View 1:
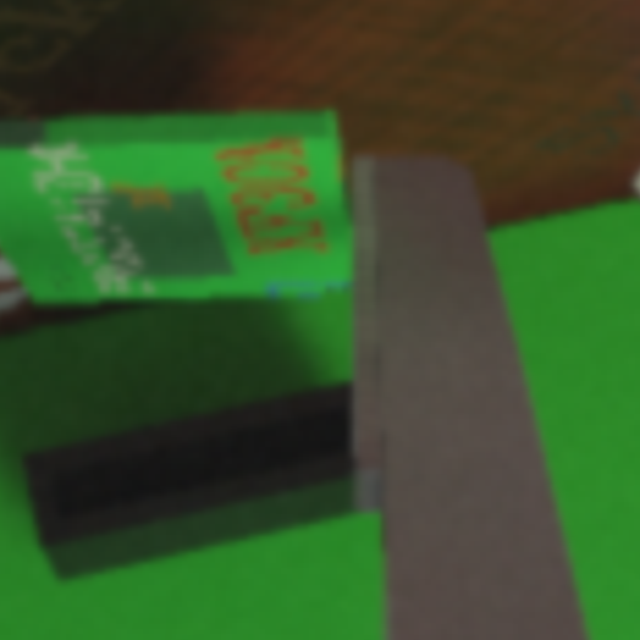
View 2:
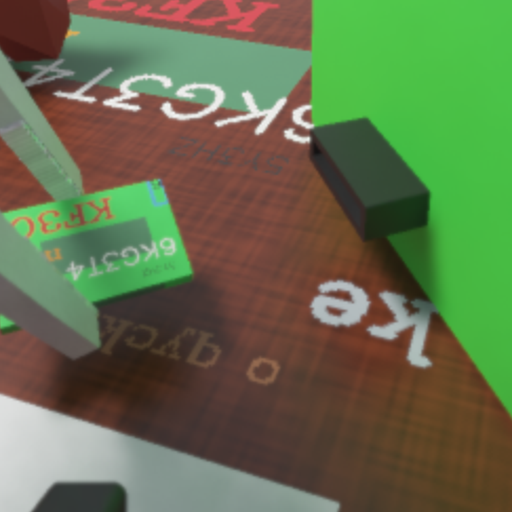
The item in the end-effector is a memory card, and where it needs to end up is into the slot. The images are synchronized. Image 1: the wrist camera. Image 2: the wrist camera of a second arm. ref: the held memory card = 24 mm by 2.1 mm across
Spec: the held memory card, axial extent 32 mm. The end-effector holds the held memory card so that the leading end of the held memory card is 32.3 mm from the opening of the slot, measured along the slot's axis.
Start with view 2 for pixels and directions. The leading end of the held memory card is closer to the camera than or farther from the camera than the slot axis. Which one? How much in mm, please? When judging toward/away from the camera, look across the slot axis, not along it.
farther, 4 mm
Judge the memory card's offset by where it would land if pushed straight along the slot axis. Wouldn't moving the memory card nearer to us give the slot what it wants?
Yes
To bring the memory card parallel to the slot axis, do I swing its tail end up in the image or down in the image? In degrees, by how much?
up, 1°
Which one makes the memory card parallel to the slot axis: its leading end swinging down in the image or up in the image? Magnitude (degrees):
down, 1°
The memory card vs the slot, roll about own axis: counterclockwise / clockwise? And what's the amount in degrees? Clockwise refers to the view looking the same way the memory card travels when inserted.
clockwise, 13°
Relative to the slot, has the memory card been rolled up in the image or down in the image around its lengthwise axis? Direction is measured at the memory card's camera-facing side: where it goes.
down
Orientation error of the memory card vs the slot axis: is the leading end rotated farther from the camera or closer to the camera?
farther
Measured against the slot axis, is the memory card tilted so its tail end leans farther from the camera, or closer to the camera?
closer
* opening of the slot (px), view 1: (204, 461)
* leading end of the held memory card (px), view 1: (198, 283)
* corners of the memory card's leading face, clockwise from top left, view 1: (36, 274), (362, 265), (363, 293), (35, 301)
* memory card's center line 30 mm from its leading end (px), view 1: (136, 142)
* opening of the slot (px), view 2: (334, 180)
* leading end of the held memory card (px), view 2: (175, 226)
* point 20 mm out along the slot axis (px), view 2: (239, 201)
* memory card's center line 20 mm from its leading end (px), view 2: (67, 254)
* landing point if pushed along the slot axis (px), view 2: (330, 191)
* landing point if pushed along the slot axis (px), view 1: (219, 407)
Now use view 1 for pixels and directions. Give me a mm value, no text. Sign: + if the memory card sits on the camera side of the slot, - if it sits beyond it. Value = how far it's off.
-4
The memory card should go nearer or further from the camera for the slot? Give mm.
Nearer, 4 mm.
